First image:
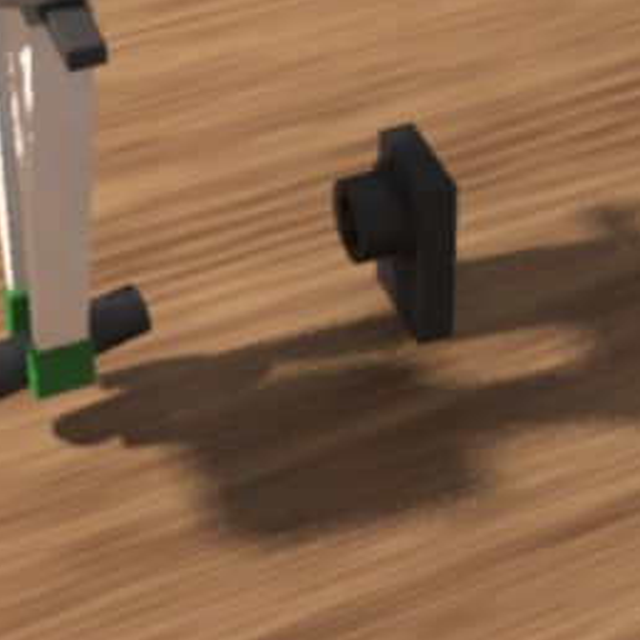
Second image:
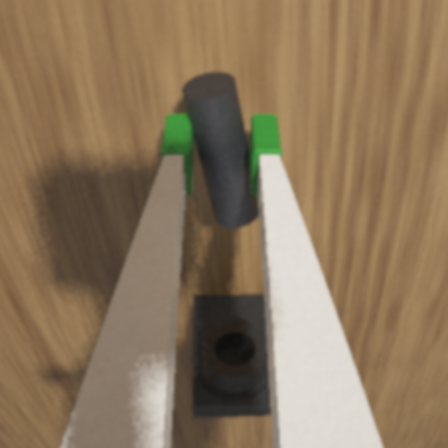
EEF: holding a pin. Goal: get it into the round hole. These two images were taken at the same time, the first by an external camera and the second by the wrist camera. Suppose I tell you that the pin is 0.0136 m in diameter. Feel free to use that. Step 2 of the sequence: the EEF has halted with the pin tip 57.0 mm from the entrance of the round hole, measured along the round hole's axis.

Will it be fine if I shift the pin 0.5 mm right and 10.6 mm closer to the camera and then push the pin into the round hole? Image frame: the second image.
No. Swing the pin's back end 11° right and 3° closer to the camera, pivoting on its tip. Then make that move, and guide it straight in.
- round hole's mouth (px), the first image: (348, 221)
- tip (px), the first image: (138, 307)
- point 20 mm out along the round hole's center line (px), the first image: (275, 240)
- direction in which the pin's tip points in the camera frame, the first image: [0.81, -0.31, 0.50]
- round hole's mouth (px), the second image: (235, 348)
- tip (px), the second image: (237, 211)
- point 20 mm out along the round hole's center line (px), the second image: (236, 316)
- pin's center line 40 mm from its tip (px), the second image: (210, 93)
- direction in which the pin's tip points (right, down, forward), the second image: [0.18, 0.81, 0.55]
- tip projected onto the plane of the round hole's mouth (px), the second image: (234, 323)
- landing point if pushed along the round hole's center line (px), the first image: (347, 253)
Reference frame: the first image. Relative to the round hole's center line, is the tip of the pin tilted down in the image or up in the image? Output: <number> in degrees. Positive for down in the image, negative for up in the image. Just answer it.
-9
